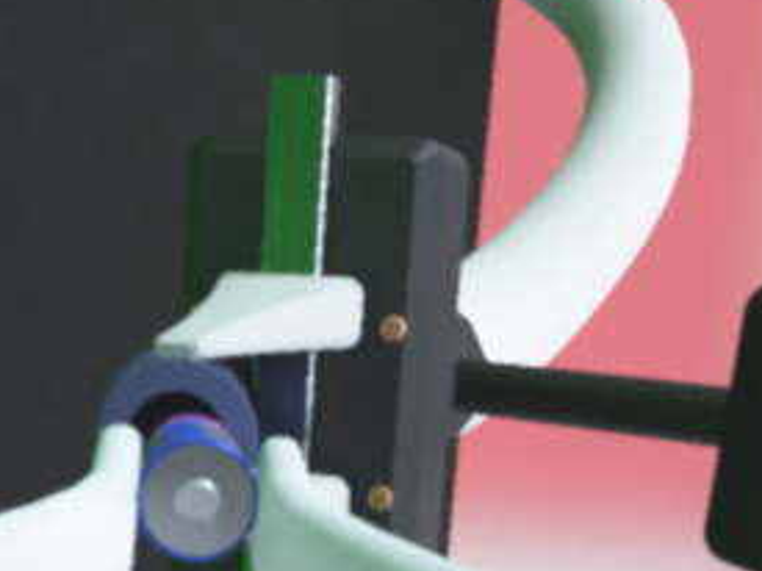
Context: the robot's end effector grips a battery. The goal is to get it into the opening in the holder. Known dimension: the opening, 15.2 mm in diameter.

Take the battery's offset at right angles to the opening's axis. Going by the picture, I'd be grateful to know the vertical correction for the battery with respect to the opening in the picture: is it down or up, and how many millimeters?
Up, 3.2 mm
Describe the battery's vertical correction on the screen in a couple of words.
Move it up
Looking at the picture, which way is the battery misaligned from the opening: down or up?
Down
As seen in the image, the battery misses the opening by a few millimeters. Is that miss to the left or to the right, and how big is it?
To the right, 2.0 mm
